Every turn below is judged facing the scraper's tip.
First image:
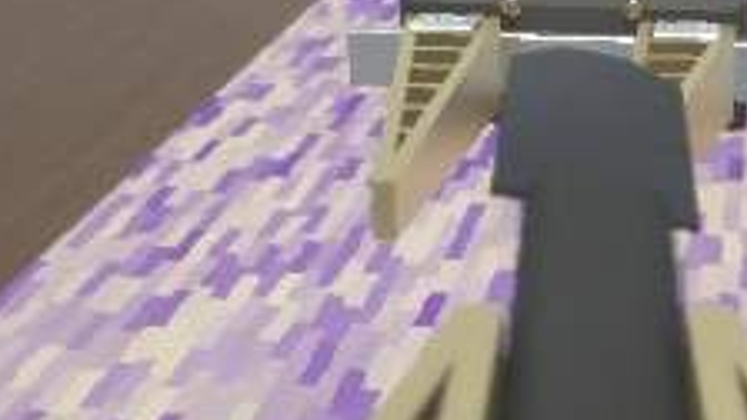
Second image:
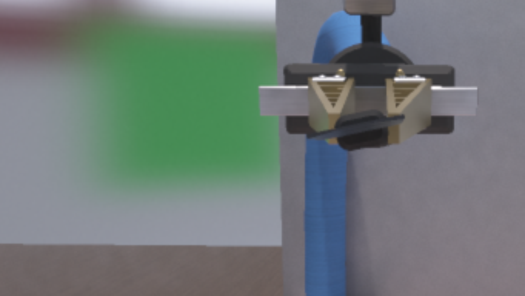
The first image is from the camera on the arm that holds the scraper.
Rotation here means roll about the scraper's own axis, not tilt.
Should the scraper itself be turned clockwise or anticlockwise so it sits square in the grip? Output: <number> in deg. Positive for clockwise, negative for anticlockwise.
12
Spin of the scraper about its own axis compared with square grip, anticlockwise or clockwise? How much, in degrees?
Anticlockwise, 12°
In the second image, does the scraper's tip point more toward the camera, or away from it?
Toward
